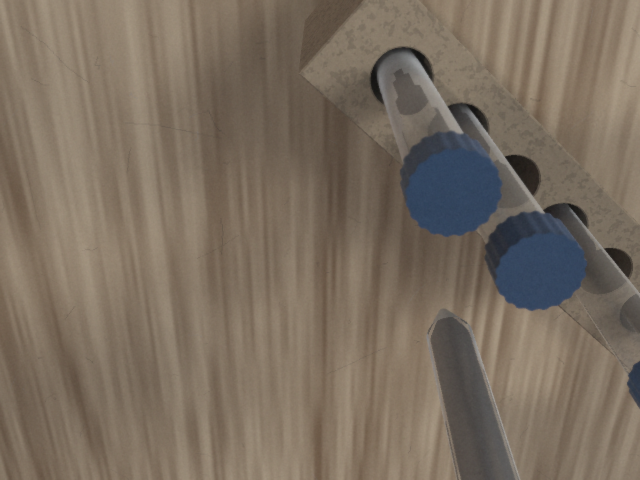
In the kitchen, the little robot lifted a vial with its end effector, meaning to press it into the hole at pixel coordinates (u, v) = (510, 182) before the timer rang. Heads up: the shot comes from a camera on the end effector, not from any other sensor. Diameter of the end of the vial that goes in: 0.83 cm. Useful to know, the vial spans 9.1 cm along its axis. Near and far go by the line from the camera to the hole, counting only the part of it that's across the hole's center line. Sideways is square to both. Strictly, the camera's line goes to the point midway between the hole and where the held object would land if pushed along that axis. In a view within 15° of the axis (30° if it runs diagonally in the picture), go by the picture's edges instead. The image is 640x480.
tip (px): (443, 312)
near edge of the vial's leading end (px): (441, 308)
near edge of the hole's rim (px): (500, 158)
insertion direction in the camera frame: [0.00, -0.46, 0.89]
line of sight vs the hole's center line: 28°
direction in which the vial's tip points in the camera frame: [0.02, -0.46, 0.89]
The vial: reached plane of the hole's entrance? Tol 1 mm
no
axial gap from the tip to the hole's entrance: 11 mm
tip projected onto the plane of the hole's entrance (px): (434, 283)
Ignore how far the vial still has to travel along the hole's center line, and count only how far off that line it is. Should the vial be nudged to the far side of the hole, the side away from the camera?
No
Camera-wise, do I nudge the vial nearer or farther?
nearer
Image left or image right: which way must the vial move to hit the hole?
Image right
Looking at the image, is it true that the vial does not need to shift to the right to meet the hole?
No
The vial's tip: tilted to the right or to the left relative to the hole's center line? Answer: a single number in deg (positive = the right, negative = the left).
+1
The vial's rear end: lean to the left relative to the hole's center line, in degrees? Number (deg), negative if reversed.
+1
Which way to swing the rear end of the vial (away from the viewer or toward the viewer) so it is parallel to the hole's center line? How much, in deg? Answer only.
1° away
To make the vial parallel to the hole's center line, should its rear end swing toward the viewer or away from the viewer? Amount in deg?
1° away
